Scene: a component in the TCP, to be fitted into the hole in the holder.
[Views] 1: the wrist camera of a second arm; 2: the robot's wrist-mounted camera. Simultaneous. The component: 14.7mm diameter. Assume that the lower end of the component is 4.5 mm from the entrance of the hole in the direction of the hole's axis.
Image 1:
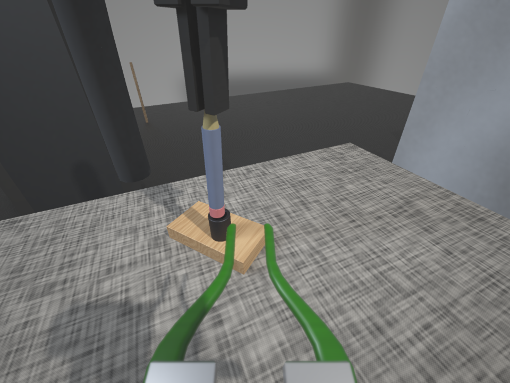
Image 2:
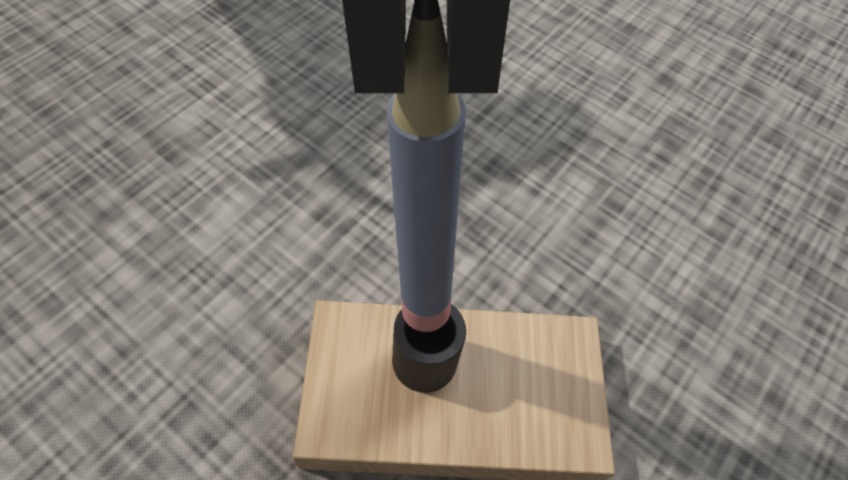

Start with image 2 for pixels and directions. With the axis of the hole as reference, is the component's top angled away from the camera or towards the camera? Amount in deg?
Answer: towards, 0.6 deg
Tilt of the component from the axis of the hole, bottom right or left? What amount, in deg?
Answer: right, 3.5 deg
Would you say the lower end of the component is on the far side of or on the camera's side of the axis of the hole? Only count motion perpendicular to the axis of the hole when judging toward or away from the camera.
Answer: far side
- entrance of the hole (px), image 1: (218, 214)
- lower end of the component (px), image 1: (217, 213)
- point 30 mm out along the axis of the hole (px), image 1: (215, 189)
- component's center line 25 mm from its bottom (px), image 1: (215, 193)
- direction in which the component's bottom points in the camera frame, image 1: [-0.03, 0.82, 0.58]
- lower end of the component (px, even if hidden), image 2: (426, 310)
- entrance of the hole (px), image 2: (430, 329)
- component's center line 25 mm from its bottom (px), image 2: (426, 272)
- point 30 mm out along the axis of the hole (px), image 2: (437, 285)
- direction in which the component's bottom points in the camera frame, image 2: [0.00, 0.51, 0.86]
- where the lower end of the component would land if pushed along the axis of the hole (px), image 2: (425, 316)
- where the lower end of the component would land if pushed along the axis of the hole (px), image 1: (217, 217)
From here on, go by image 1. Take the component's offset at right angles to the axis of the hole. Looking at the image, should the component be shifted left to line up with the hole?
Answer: No
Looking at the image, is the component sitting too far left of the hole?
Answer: Yes
